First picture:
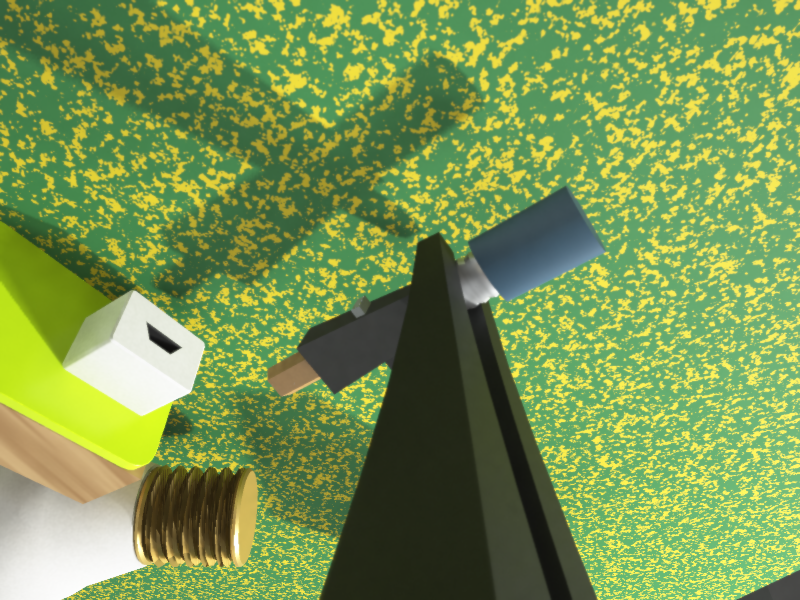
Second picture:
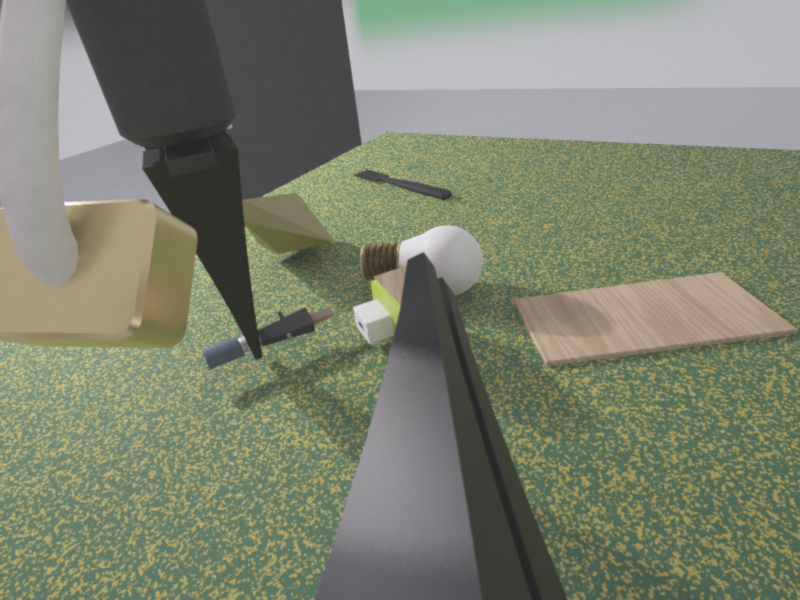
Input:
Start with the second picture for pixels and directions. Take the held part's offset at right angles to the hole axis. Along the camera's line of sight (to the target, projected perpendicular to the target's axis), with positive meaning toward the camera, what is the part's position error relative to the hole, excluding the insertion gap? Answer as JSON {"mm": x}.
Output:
{"mm": -20}
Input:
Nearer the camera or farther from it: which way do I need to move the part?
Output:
Nearer the camera.
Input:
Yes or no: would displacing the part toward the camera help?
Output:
Yes
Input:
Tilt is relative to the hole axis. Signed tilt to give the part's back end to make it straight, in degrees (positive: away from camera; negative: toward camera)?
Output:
+3°
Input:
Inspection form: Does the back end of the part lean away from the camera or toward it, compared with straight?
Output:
The back end leans 3° toward the camera.
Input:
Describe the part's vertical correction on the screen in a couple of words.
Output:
Move it down
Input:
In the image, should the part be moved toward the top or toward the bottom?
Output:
Bottom
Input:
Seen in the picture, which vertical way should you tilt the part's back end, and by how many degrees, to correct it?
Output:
Up, 2°
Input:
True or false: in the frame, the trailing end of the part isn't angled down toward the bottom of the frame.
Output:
False
